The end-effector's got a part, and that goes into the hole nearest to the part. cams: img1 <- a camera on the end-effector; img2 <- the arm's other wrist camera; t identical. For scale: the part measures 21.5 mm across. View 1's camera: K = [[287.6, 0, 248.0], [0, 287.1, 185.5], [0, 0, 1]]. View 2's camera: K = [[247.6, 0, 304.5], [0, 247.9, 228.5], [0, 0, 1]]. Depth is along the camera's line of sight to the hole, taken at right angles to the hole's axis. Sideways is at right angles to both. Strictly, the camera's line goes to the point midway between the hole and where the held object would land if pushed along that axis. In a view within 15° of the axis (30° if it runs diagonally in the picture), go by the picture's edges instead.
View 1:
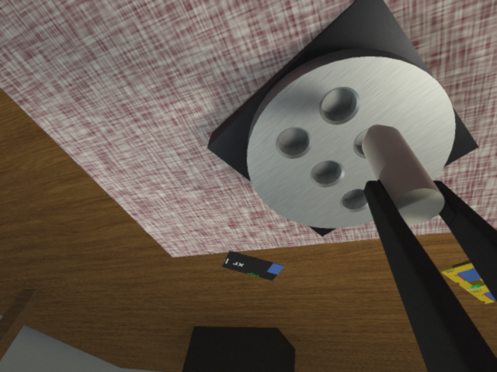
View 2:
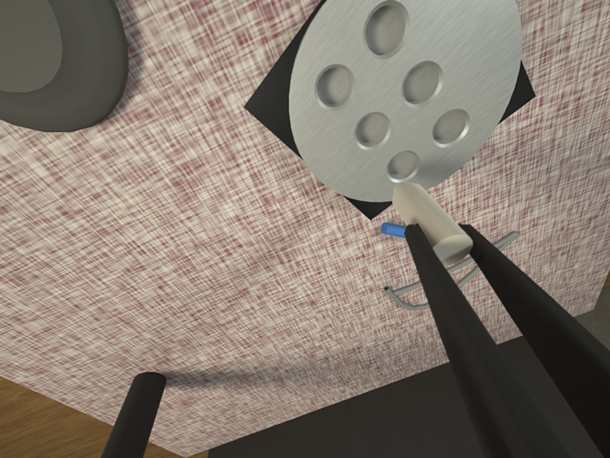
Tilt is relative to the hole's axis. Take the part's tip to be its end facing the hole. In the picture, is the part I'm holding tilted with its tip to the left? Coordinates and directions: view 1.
No

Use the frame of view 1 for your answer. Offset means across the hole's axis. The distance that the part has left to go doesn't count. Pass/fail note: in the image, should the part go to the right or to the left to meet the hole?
To the left

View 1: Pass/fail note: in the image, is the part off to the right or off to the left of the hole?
Off to the right

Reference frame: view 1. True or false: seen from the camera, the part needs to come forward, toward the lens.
True
